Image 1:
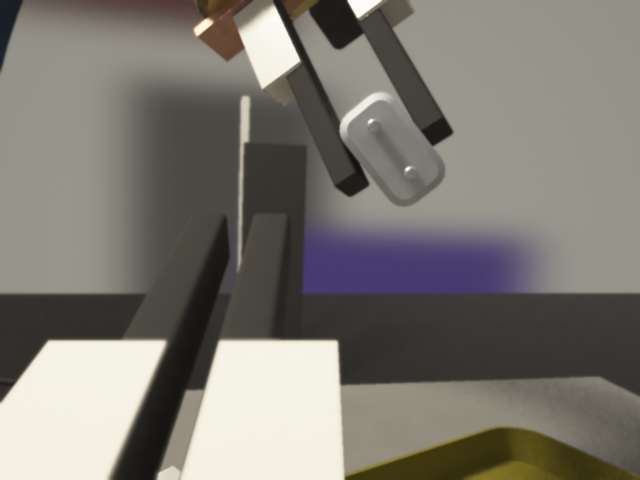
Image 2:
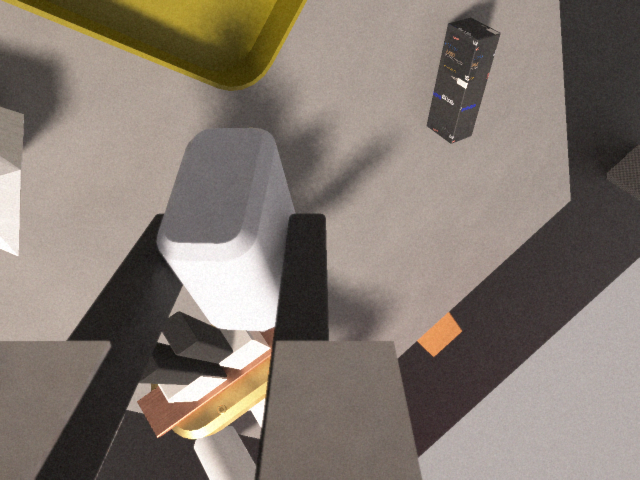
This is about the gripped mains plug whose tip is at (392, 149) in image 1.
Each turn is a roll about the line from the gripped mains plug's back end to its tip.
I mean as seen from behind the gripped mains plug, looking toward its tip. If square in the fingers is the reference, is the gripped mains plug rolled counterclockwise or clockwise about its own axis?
clockwise

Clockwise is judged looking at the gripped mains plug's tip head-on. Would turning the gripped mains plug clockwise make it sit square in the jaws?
yes

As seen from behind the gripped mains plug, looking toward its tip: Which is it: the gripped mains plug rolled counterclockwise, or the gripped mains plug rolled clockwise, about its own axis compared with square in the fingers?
clockwise

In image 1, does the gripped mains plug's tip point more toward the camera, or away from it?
toward

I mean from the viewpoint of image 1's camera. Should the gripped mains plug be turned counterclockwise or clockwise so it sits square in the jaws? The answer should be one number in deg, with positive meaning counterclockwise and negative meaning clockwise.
-6
